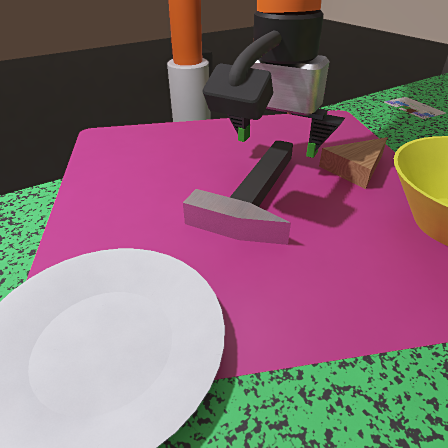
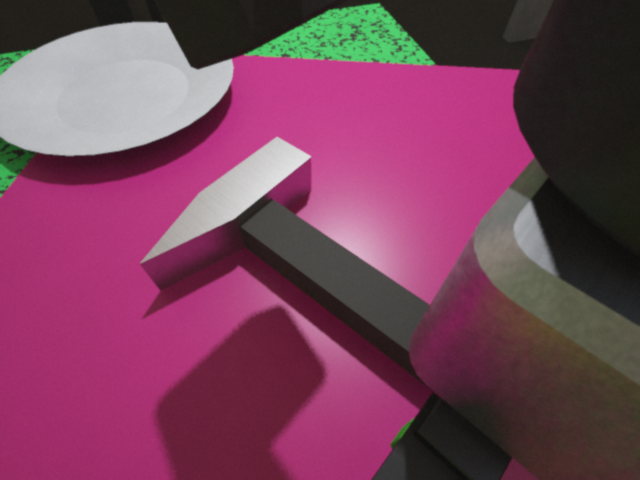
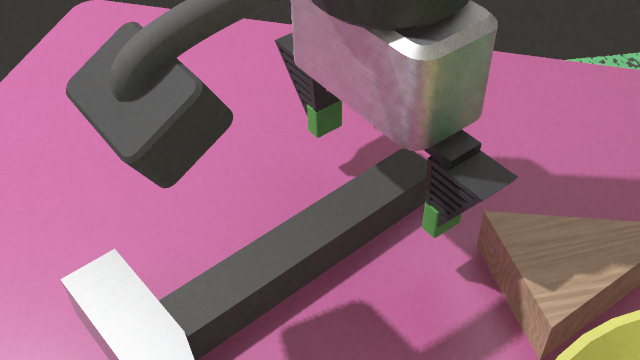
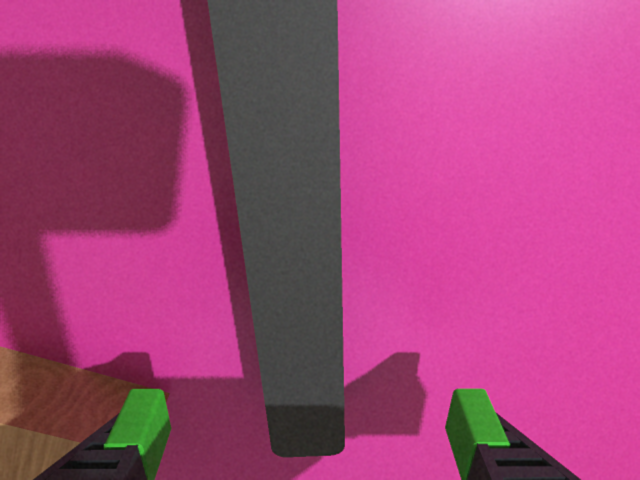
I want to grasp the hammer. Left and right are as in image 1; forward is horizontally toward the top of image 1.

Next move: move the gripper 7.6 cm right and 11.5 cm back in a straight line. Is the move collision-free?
No.
